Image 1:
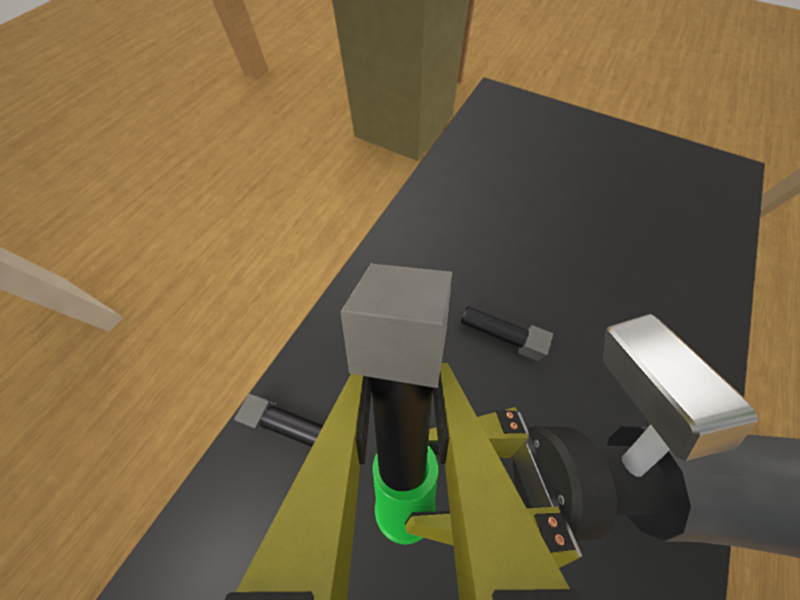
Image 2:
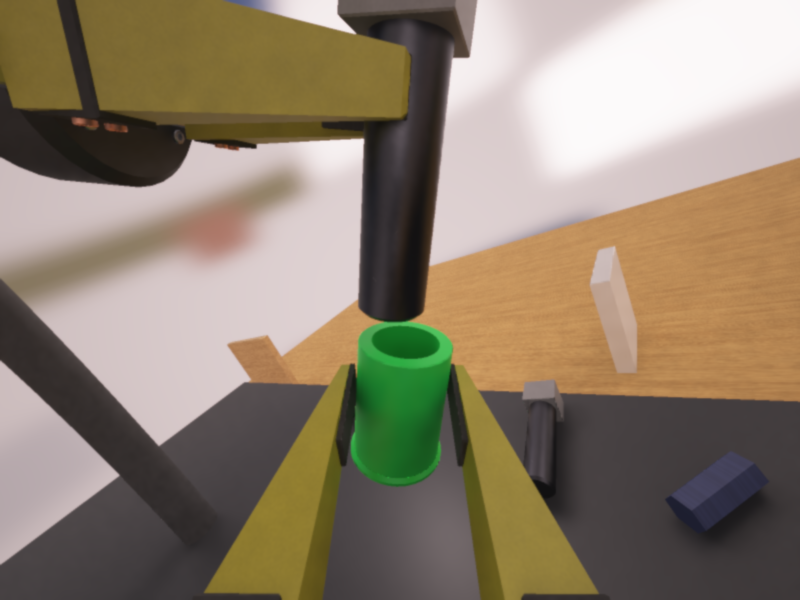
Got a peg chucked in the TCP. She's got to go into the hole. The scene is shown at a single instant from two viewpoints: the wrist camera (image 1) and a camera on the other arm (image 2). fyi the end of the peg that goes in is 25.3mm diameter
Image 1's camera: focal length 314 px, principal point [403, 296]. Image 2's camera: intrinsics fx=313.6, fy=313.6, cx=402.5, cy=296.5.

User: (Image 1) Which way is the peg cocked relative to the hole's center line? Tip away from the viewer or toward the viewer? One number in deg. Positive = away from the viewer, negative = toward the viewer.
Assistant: 0
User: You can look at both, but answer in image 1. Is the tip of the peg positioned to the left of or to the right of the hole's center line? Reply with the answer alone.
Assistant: left
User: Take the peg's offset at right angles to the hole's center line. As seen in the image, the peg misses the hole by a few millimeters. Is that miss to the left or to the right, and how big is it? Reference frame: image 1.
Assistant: To the left, 1.6 mm
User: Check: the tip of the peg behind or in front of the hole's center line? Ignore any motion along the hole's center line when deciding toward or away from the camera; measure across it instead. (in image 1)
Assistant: in front
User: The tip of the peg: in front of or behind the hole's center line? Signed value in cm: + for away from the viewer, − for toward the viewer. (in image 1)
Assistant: -0.69
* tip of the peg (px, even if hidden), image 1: [402, 467]
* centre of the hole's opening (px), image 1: [405, 465]
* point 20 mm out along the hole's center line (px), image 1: [405, 446]
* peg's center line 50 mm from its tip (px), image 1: [402, 408]
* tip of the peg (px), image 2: [390, 310]
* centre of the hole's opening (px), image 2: [405, 340]
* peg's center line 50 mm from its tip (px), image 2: [401, 170]
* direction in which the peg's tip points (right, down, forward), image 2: [-0.08, 0.93, 0.35]
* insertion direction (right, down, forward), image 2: [-0.08, 0.93, 0.35]
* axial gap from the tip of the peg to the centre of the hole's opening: 1.11 cm
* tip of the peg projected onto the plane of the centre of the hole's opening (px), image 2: [389, 336]
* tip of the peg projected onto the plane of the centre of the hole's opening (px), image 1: [402, 478]
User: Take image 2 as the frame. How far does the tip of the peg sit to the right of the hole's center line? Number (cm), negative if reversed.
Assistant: -0.67
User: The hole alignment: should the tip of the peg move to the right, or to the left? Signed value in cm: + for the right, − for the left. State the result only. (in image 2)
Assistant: 0.67
